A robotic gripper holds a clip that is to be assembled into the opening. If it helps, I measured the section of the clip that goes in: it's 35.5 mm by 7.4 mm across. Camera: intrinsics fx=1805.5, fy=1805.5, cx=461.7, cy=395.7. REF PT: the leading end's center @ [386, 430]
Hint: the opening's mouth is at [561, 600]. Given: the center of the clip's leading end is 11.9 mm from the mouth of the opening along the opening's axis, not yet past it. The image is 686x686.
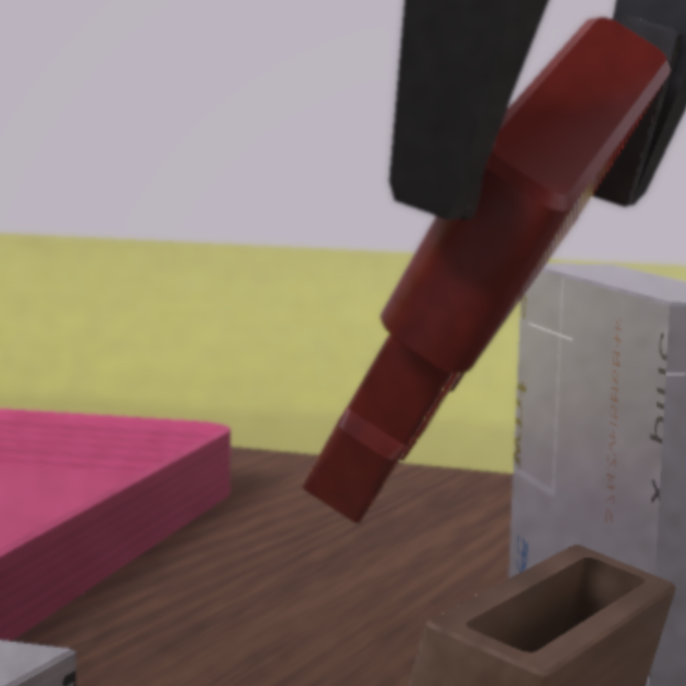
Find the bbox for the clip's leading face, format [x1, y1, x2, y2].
[299, 345, 462, 525]
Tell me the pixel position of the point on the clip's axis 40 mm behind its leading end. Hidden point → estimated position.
[547, 160]
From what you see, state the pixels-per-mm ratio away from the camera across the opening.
3.1
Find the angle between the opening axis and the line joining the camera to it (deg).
71°
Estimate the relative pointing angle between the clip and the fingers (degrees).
27°
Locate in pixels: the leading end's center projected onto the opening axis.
[591, 502]
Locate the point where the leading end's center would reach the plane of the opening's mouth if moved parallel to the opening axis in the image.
[360, 526]
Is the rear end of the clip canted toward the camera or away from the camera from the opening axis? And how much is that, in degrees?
Toward, 24°
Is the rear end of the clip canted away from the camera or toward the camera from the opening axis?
Toward
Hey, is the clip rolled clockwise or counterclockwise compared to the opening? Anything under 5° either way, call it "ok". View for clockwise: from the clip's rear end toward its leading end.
Counterclockwise
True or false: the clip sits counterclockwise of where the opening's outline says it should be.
True.
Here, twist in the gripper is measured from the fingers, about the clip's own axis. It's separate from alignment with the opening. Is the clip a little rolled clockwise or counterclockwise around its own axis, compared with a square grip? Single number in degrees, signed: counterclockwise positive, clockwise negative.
16
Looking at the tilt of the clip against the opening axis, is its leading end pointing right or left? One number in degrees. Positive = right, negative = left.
-14
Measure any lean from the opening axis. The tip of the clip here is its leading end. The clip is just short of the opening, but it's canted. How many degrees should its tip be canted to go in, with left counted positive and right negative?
-14°
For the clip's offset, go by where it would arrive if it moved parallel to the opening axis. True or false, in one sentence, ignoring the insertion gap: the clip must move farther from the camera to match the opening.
False, it must not move farther from the camera.
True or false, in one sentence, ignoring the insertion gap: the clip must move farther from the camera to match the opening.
False, it must not move farther from the camera.
